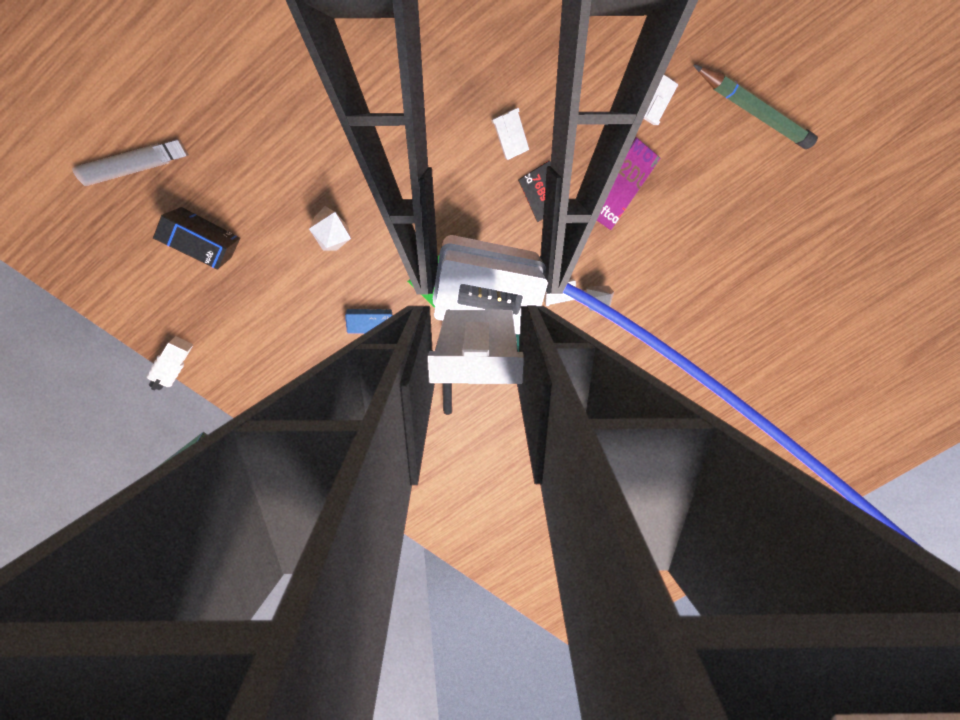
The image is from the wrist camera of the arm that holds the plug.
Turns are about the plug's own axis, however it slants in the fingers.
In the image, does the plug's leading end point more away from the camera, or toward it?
Away
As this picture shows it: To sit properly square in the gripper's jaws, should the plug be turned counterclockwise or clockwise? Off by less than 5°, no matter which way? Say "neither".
neither
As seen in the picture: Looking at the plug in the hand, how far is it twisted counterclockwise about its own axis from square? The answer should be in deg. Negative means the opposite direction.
0
